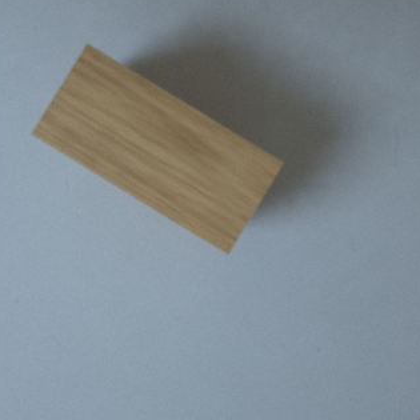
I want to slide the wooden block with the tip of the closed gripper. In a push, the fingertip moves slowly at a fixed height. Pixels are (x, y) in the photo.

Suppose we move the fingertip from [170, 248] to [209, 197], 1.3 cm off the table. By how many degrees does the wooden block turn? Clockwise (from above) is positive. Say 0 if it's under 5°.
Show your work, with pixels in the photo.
In the photo, it goes mostly up.
The center of mass is at [157, 151].
The push's line passes right of the center of mass.
Pushing up, right of the center of mass, turns it counterclockwise.
Answer: -25
